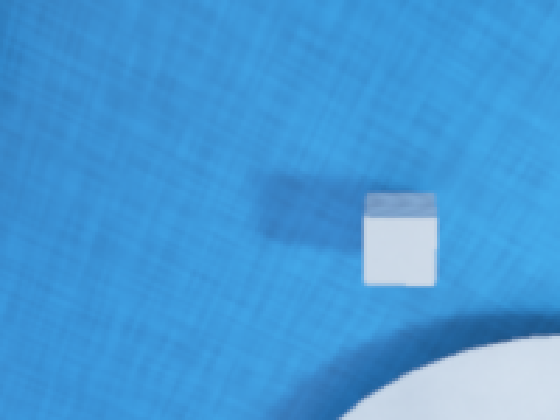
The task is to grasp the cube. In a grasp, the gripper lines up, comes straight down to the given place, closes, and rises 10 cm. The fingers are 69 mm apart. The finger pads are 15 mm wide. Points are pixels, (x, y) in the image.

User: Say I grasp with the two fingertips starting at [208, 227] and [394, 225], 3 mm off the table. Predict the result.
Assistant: A finger hits the cube on the way in.
